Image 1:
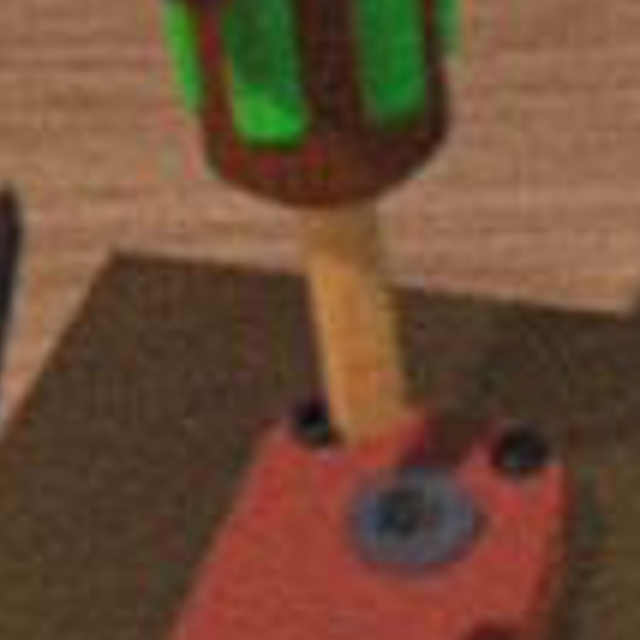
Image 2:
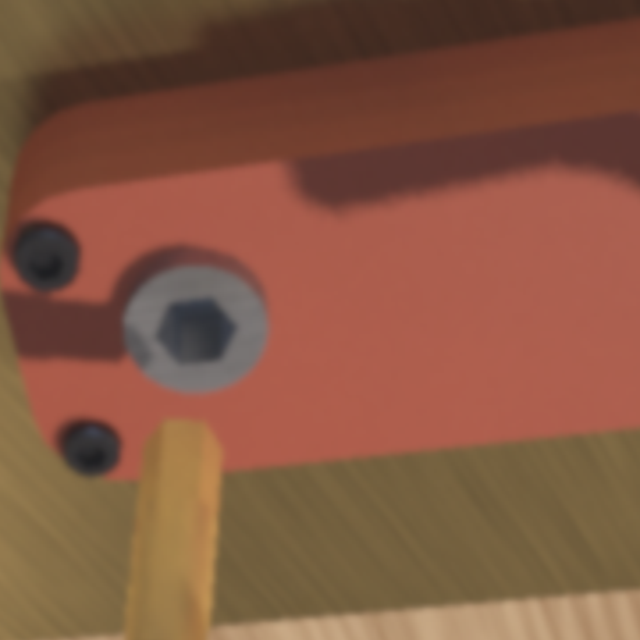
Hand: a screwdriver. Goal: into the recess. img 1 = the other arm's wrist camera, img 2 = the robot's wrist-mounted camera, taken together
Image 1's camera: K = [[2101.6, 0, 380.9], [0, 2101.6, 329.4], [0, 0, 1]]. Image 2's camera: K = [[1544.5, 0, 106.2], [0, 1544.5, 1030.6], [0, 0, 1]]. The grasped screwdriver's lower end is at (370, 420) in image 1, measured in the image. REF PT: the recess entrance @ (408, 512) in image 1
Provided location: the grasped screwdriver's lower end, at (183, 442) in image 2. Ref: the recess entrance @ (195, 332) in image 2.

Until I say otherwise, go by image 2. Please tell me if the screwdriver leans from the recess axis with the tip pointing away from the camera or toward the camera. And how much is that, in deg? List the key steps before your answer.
If it were straight, the screwdriver would be seen about 40° from end-on
It's seen about 45° from end-on
Its rear end leans 45 - 40 = 5° away from the camera, so its tip points toward the camera
So: toward, 5 degrees
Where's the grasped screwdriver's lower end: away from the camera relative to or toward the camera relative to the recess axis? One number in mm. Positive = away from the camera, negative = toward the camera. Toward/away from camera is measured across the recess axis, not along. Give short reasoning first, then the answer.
Image 2: tip at (183, 442), recess at (195, 332)
Image 1: tip at (370, 420), recess at (408, 512)
Let g be the gap along the axis, d the offset away from image 2's camera, and s the offset to the right in image 2
s ≈ -0.7 mm
In image 2 it looks 9.6 mm out along the axis: 0.6 g + 0.8 d = 9.6
In image 1 it looks -3.3 mm across the axis (right is positive): -0.89 d - 0.46 s = -3.3
Solving: g = 10.6 mm, d = 4.1 mm
So: 4.1
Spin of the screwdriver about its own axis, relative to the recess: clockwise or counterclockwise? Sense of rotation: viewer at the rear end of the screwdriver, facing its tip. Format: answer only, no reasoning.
clockwise
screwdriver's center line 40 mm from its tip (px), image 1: (318, 71)
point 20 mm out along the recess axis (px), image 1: (399, 363)
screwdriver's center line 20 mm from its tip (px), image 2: (168, 609)
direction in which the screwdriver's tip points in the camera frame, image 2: [0.09, -0.91, 0.41]
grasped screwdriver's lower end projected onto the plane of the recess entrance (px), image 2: (186, 368)
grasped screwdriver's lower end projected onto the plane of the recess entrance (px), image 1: (376, 497)
